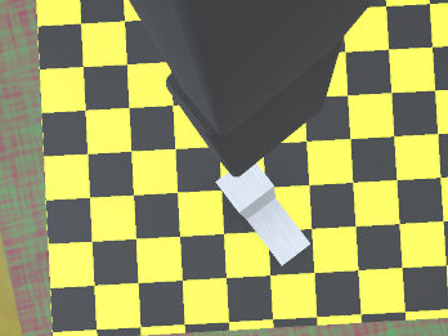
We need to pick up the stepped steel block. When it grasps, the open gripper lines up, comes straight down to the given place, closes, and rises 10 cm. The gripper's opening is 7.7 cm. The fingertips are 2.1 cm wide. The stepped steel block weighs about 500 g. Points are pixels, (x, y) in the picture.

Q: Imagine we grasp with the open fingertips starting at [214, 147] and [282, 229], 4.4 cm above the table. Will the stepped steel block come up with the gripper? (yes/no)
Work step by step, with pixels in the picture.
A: Way in: clear.
The fingers overlap it by 2.2 cm from their tips.
Width at the pads: 2.6 cm
Once gripped, the pads press on it head-on.
Weight: about 500 g
Center of mass: [256, 201], 0.8 cm horizontally from the middle of where it's gripped
The pads can hold that.
Answer: yes
